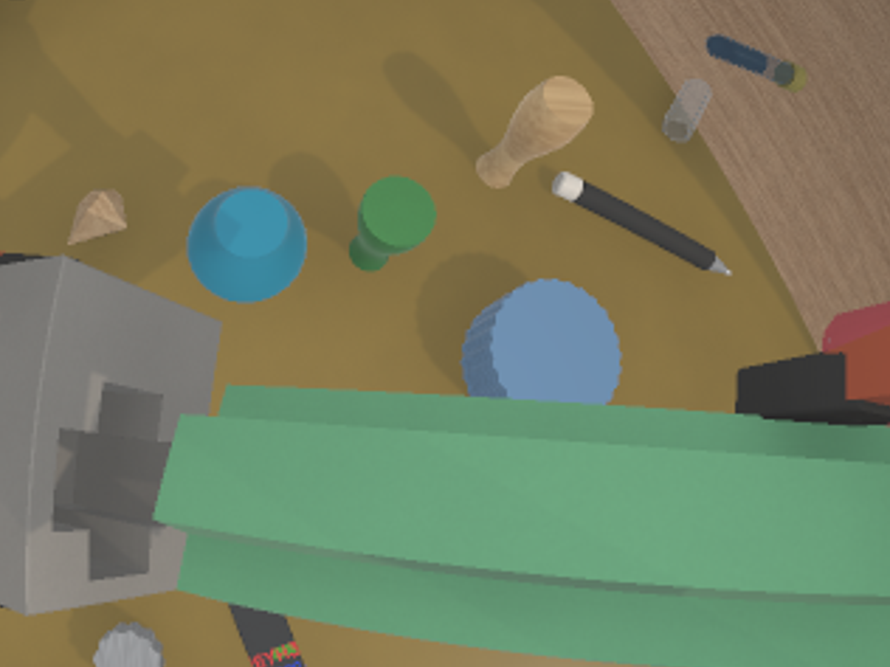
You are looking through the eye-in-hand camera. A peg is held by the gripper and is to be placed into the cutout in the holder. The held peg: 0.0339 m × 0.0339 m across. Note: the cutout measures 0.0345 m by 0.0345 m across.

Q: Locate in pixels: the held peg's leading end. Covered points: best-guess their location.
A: (226, 497)

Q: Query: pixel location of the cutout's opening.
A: (124, 483)

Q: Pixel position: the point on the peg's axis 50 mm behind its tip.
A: (518, 532)

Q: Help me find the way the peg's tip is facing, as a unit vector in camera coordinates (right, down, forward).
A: [-0.99, -0.07, 0.14]

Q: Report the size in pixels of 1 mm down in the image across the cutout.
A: 5.5

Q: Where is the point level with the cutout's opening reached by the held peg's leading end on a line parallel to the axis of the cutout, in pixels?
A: (132, 483)

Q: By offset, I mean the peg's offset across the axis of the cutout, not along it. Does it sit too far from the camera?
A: Yes.

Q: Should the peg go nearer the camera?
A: Yes

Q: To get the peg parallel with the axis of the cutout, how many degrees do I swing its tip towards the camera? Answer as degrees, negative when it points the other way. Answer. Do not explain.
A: 0

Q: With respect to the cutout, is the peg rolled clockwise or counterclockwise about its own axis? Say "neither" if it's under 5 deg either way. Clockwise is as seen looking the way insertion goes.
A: clockwise

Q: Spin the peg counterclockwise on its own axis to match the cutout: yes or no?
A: yes

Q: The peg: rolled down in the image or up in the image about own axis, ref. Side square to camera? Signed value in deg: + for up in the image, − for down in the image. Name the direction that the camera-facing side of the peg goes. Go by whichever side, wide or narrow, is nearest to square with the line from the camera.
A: 11

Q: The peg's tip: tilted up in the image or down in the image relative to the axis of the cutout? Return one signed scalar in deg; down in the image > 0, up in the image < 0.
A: 0

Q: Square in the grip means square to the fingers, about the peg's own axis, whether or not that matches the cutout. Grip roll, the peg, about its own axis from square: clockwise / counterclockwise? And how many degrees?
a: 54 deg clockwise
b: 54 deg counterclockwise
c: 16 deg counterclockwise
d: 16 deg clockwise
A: d
